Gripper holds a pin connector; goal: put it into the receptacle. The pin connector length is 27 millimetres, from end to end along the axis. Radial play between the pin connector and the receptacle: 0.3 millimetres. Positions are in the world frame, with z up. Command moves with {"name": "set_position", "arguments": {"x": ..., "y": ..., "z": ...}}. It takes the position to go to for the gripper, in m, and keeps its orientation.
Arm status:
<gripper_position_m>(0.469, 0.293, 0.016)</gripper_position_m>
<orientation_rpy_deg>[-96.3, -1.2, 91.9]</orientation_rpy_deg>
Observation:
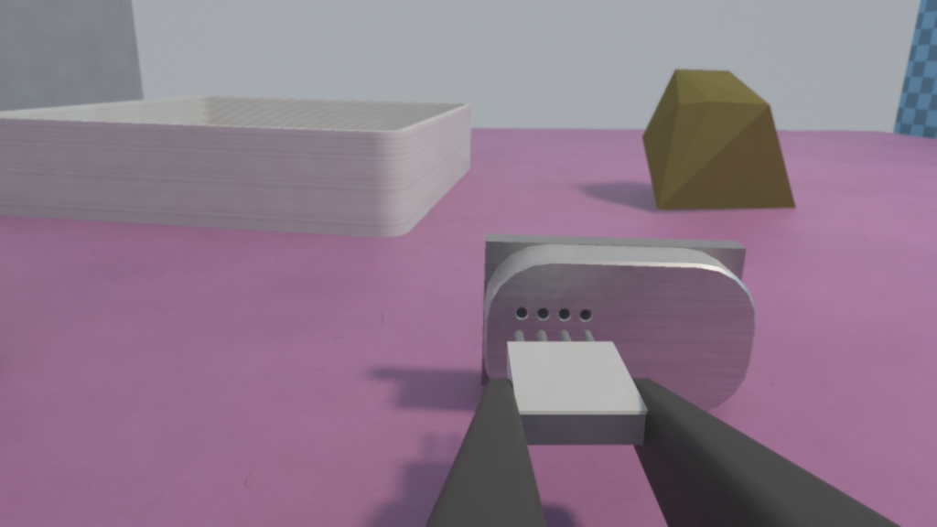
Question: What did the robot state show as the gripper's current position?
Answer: (0.469, 0.293, 0.016)

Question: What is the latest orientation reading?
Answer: [-96.3, -1.2, 91.9]

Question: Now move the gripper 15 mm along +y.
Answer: {"name": "set_position", "arguments": {"x": 0.469, "y": 0.308, "z": 0.016}}
